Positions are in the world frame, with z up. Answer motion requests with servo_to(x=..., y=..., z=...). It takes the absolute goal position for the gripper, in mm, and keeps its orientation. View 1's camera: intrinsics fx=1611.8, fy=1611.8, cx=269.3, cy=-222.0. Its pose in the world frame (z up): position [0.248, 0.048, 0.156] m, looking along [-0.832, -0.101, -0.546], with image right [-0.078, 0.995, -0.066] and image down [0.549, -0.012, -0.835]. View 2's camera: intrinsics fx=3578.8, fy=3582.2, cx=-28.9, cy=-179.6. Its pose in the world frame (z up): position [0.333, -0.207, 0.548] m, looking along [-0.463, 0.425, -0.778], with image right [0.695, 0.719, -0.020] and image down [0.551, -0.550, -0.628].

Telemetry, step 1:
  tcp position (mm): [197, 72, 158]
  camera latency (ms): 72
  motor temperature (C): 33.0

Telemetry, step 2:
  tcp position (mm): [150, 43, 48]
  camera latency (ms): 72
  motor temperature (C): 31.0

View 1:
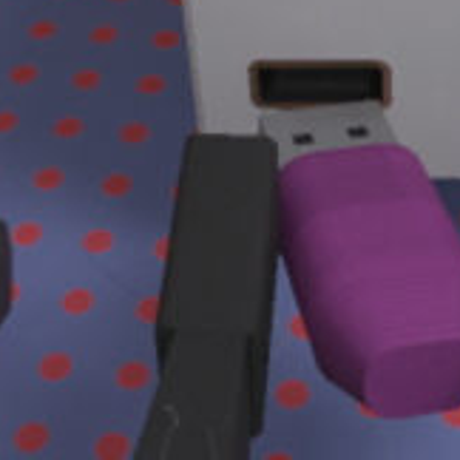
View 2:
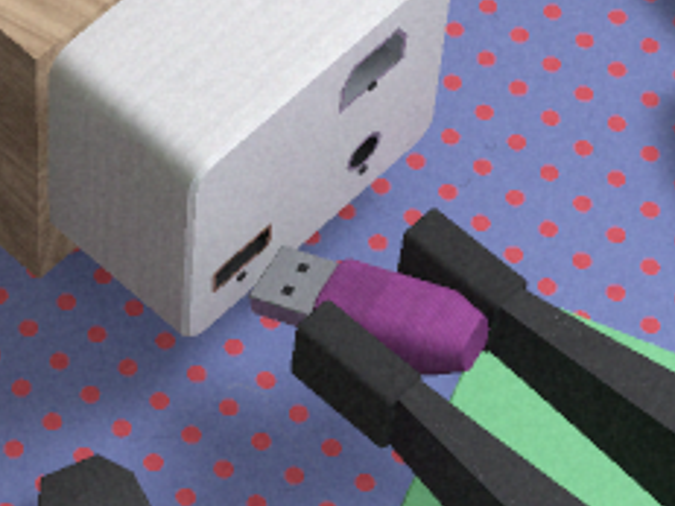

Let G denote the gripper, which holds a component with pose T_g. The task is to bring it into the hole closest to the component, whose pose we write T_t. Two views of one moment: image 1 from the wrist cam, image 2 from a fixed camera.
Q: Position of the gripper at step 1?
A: [197, 72, 158]
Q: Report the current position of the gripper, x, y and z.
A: [150, 43, 48]
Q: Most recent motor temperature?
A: 31.0 C
